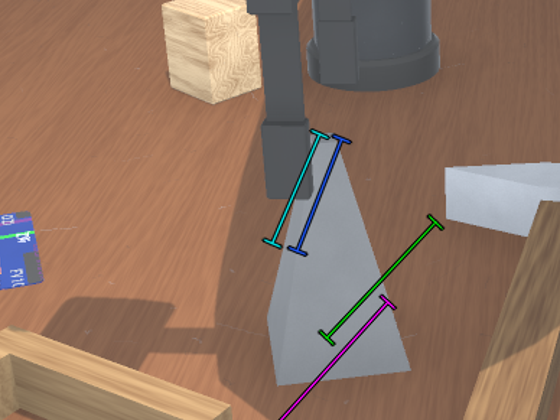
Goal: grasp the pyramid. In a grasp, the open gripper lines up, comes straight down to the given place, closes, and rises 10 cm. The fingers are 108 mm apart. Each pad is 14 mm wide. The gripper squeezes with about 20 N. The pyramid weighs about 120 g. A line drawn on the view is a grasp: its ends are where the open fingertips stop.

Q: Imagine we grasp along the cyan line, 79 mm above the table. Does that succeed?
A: Yes.
